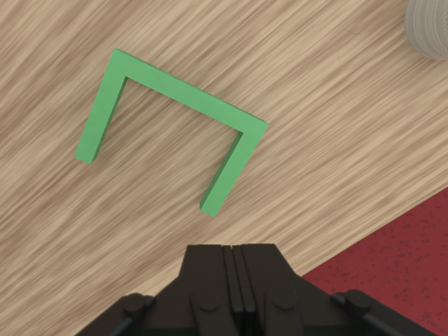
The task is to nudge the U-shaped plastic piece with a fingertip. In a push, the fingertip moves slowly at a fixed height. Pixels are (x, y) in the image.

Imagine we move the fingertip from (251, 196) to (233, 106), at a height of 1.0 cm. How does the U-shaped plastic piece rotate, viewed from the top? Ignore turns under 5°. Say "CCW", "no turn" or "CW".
CCW
